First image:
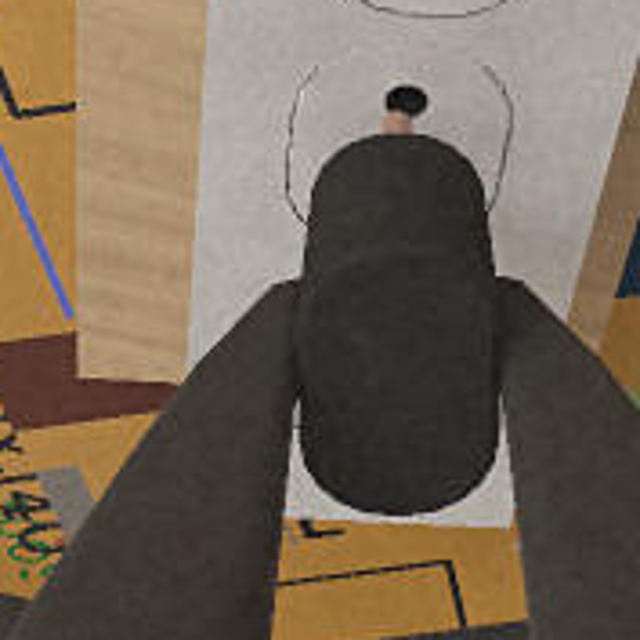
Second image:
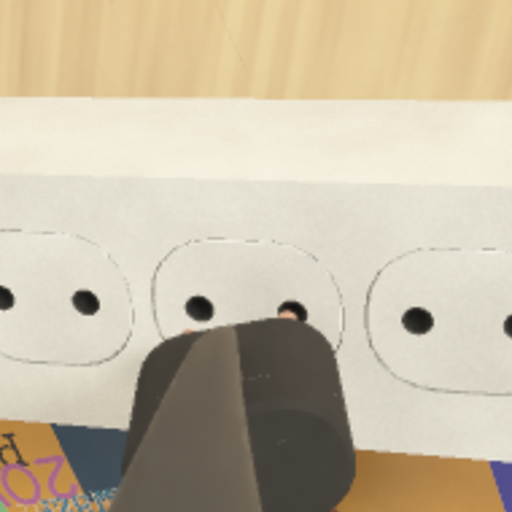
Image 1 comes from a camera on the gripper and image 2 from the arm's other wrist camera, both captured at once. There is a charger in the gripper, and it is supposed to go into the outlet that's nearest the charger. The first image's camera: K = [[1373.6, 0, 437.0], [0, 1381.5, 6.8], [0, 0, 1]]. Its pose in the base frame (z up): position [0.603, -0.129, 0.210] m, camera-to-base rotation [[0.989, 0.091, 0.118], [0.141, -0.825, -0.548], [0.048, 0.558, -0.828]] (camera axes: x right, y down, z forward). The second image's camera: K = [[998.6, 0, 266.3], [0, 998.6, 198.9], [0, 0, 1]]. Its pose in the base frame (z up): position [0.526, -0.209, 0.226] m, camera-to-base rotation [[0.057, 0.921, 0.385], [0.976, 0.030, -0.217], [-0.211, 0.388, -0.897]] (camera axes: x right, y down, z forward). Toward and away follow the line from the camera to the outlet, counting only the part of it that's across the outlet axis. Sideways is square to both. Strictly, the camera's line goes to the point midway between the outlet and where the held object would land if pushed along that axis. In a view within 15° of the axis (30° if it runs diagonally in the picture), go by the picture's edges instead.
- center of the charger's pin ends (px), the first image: (397, 186)
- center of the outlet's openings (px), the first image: (397, 154)
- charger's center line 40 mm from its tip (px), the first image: (398, 350)
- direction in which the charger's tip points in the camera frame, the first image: [-0.03, -0.34, 0.94]
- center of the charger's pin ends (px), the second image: (238, 329)
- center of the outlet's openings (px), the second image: (245, 311)
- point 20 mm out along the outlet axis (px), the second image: (220, 365)
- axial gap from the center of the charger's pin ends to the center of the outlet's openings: 7.3 mm
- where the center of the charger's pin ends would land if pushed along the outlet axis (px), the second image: (246, 310)
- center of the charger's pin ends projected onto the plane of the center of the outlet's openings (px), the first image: (396, 152)

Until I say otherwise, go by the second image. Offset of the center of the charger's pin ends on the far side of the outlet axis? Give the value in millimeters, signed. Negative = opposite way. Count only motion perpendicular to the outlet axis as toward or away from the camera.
-0.3

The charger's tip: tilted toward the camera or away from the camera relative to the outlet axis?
away

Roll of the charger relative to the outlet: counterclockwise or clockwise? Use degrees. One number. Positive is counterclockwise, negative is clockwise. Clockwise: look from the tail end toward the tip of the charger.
+7

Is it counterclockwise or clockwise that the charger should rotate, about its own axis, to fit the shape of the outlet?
clockwise

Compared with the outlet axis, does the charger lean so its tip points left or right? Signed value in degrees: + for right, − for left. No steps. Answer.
-11

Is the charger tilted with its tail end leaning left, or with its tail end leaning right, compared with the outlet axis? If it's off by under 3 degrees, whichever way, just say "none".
right
